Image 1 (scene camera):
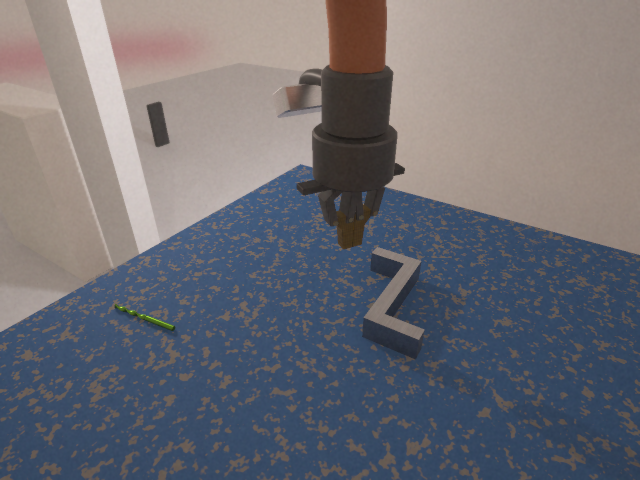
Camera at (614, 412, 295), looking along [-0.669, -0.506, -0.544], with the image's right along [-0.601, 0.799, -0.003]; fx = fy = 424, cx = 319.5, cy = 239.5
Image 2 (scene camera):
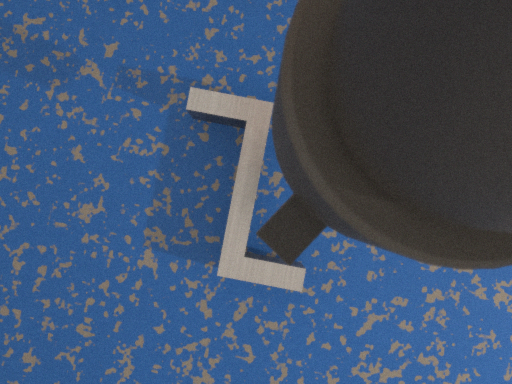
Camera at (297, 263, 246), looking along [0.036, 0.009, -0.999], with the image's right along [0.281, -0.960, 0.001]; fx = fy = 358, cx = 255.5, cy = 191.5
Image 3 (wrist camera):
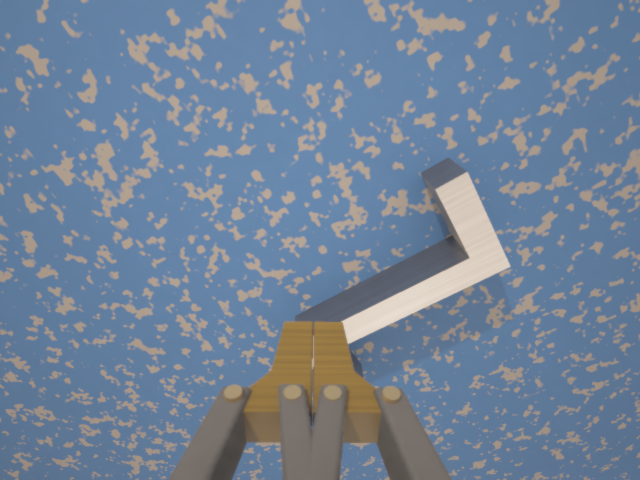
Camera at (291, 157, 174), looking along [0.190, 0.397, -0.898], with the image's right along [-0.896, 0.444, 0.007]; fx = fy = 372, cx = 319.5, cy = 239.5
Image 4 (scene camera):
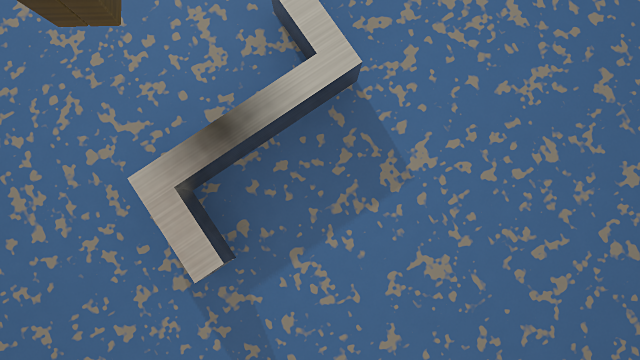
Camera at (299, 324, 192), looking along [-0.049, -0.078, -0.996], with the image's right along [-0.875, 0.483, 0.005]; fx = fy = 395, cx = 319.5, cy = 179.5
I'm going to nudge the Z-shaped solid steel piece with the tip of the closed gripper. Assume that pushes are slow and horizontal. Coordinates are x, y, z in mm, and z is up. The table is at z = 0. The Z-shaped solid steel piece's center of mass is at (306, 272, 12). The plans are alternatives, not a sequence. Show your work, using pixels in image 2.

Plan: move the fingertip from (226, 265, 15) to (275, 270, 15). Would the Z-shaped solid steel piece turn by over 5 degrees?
Center of mass: (246, 189)
Path: (221, 311) to (236, 235)
The line of the push goes through the center of mass.
That leaves almost no lever to turn it.
Answer: No

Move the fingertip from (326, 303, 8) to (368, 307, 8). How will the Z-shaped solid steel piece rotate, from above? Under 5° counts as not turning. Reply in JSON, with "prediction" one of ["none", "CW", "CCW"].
Center of mass: (246, 189)
Path: (211, 147) to (223, 86)
Looking along the push, its line passes 28 mm left of the center of mass.
Pushing on the left turns it clockwise.
Answer: {"prediction": "CW"}
